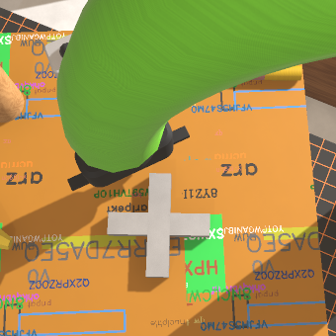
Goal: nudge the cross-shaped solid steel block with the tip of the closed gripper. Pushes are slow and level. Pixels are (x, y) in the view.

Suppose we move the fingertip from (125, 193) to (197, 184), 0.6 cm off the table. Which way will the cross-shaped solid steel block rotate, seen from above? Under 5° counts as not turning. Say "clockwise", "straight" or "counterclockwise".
clockwise
